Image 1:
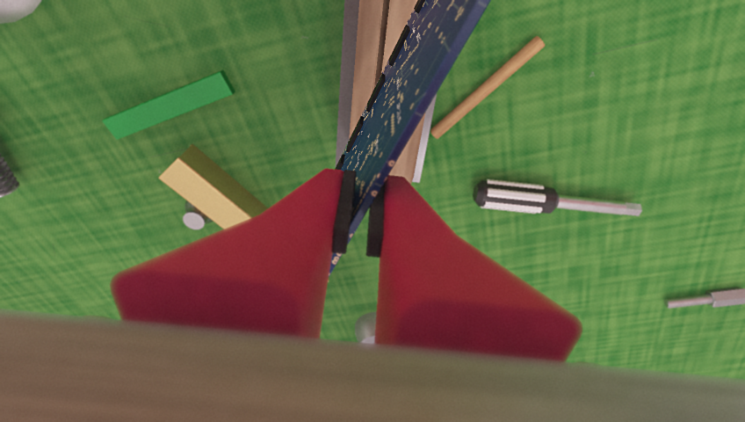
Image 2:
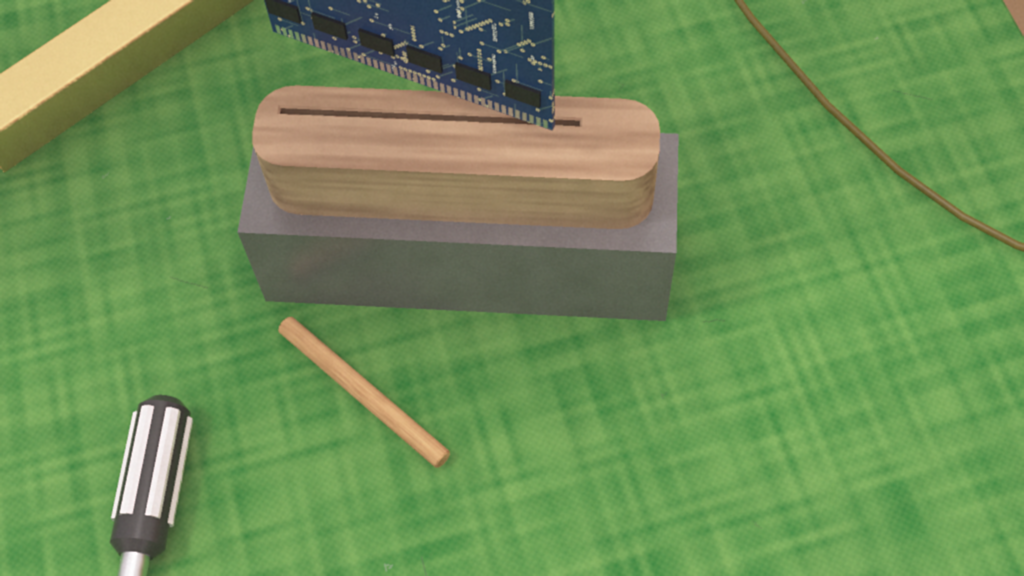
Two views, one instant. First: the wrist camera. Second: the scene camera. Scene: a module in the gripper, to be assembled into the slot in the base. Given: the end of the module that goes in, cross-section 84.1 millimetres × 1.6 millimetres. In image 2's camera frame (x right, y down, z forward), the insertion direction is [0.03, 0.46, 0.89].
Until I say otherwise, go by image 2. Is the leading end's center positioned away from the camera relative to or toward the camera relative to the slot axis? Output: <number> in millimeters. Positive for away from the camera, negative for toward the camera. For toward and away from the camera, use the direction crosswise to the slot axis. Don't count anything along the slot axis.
+2

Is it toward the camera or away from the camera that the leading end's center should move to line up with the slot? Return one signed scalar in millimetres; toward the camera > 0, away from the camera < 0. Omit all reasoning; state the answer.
+2

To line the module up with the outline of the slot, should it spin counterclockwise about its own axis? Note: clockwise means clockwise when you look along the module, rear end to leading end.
Yes

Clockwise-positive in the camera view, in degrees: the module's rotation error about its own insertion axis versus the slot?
20°

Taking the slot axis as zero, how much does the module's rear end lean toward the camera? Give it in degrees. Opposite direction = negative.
0

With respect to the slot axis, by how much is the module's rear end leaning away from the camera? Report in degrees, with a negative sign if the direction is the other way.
0

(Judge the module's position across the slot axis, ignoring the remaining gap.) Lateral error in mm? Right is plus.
-3 mm

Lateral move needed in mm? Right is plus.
3 mm

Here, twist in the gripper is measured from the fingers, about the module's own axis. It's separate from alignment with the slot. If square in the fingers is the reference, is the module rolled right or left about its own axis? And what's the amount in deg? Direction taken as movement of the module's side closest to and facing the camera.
Left, 20°

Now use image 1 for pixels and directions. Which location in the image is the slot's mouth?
[378, 73]

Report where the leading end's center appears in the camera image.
[372, 98]

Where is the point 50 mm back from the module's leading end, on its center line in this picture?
[364, 174]

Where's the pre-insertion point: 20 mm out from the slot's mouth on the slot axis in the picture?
[377, 91]

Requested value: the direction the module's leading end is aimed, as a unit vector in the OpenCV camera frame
[0.03, -0.56, 0.83]

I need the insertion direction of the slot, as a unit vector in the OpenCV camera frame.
[0.03, -0.56, 0.83]

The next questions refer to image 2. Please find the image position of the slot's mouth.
[429, 115]

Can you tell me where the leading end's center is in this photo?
[410, 78]

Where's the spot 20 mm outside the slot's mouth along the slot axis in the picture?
[422, 73]

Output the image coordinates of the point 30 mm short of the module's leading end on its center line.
[399, 7]

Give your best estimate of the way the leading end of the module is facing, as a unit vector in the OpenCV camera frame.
[0.03, 0.46, 0.89]

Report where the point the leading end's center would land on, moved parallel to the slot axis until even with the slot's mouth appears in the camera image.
[415, 111]

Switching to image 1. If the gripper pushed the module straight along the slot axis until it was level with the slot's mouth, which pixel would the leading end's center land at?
[373, 84]
